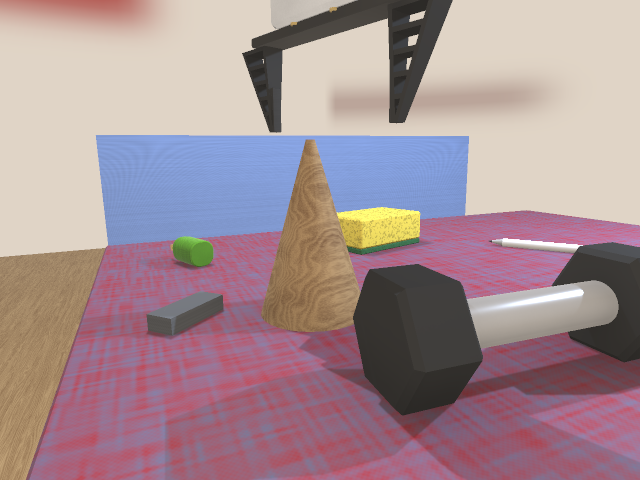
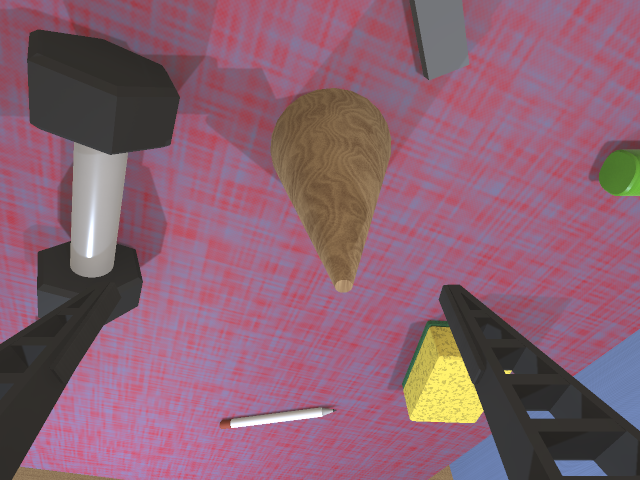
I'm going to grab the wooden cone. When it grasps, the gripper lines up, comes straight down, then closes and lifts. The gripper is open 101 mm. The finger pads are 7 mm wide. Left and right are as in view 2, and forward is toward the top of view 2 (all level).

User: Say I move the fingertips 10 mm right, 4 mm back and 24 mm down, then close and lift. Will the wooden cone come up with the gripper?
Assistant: Yes.

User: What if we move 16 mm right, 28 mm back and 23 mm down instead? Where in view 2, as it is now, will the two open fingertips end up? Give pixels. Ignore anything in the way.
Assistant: (207, 299) and (448, 301)

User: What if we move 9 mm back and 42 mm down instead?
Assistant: (172, 235) and (407, 238)
